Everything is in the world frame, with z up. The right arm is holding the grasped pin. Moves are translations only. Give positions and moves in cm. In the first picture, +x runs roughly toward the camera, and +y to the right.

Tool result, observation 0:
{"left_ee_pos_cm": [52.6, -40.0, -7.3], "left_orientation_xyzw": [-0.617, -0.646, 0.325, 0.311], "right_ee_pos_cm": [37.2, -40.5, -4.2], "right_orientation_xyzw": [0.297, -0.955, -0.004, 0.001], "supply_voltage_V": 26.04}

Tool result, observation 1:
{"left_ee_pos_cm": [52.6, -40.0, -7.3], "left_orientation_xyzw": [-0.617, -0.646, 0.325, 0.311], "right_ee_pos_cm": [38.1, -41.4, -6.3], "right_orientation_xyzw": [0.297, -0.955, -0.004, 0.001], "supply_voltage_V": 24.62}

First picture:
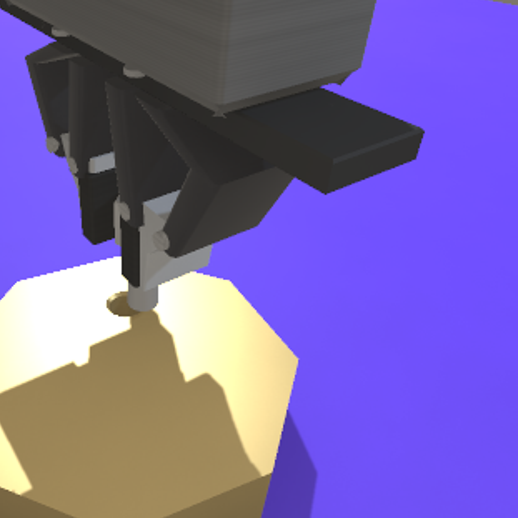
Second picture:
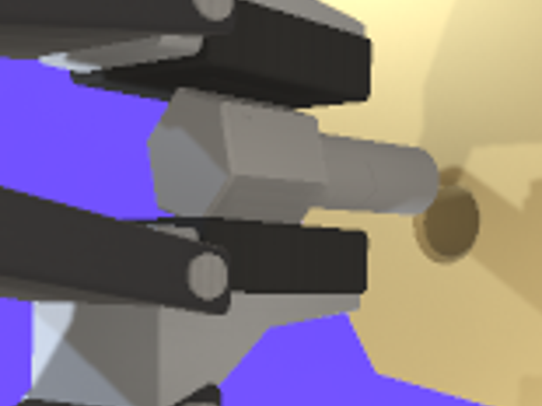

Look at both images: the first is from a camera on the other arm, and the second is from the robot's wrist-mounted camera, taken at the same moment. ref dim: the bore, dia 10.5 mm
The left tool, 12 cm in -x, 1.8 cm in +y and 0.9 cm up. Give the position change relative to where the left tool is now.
[-12.0, 1.8, 0.9]
